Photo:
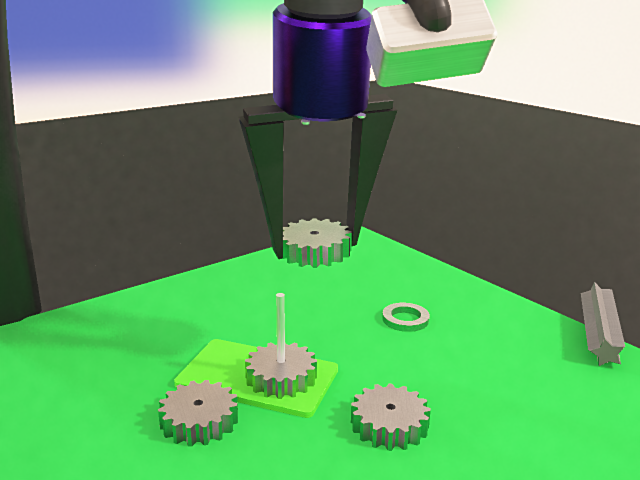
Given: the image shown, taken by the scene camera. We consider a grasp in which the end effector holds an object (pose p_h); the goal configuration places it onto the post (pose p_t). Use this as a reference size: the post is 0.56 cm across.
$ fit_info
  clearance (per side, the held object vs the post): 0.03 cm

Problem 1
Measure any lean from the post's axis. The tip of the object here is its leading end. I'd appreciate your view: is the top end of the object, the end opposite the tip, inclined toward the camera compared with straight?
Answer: Yes
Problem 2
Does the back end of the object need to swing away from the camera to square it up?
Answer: Yes
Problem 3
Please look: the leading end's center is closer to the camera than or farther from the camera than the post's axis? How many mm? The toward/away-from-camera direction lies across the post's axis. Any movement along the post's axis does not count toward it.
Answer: Farther, 23 mm
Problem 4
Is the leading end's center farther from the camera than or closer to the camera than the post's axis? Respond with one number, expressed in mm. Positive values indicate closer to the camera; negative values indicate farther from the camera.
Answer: -23
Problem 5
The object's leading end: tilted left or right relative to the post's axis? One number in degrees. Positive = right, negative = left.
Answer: 2
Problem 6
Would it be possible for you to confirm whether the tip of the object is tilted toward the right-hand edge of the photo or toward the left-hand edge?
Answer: It is tilted toward the right-hand edge.
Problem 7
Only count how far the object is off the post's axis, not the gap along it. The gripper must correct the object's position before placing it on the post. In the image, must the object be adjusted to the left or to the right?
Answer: To the left
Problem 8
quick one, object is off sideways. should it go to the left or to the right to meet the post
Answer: to the left
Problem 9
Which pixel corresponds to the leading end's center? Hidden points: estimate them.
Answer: (314, 251)
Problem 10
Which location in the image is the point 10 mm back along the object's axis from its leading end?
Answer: (314, 237)
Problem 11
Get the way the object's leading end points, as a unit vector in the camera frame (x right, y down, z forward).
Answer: [0.02, 0.91, 0.42]
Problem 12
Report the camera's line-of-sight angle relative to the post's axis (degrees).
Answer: 63°
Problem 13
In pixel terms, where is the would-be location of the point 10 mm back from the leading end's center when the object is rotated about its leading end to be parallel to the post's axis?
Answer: (315, 237)
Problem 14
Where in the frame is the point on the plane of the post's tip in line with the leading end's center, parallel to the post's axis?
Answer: (314, 279)
